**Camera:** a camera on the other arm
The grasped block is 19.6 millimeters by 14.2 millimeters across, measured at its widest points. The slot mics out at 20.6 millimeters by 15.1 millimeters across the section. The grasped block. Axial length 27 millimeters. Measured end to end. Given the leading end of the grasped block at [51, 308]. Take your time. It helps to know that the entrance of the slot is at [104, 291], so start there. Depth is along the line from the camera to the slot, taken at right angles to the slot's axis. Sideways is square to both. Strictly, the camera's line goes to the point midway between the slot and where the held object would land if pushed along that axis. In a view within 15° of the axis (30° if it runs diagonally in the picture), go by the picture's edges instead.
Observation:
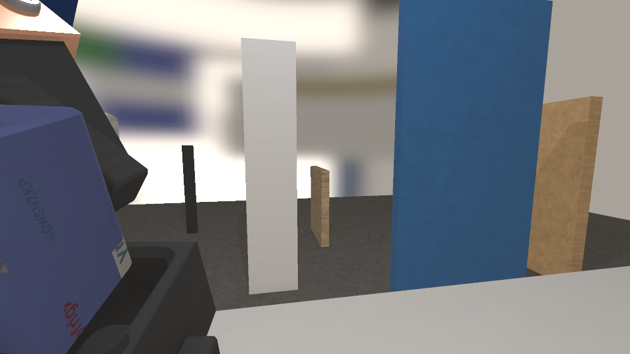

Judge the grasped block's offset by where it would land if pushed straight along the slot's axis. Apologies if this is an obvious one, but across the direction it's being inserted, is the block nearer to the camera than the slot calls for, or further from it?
nearer
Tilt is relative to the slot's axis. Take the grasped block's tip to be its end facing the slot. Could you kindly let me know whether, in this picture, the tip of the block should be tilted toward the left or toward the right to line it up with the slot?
The tip should be tilted toward the right.
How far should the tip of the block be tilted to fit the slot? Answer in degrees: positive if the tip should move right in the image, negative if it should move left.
+4°
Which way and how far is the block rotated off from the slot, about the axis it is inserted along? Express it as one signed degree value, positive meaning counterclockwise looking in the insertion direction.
+5°
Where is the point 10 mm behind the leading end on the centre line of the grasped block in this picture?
[21, 256]
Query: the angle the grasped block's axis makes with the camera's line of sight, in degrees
52°
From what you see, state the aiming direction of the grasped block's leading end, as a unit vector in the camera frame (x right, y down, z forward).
[-0.05, 0.90, 0.43]
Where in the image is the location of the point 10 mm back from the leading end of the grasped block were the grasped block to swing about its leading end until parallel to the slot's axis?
[14, 258]
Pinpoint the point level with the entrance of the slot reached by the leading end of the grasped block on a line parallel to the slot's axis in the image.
[72, 337]
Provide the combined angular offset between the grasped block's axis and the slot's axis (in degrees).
4°
